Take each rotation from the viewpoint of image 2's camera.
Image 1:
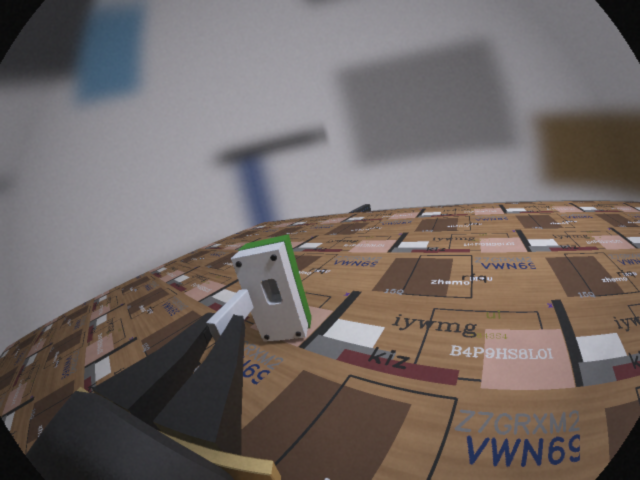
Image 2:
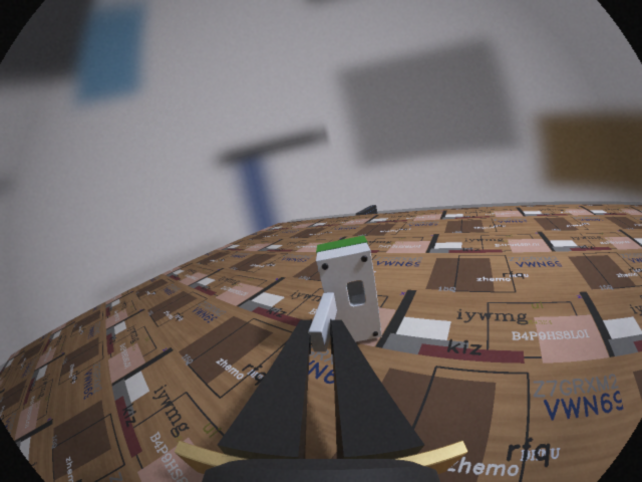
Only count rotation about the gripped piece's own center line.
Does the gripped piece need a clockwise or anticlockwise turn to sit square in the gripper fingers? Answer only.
Clockwise
